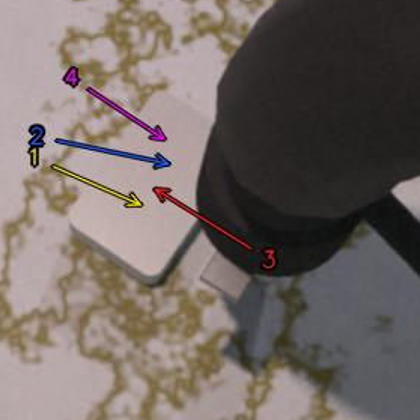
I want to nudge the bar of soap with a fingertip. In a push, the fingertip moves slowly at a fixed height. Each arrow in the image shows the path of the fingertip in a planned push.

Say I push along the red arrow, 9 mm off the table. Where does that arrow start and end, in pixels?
From [251, 248] to [155, 189]

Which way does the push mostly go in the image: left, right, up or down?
left

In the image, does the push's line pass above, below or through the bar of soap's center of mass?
Through it

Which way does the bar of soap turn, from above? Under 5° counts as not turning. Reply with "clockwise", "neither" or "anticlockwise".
neither
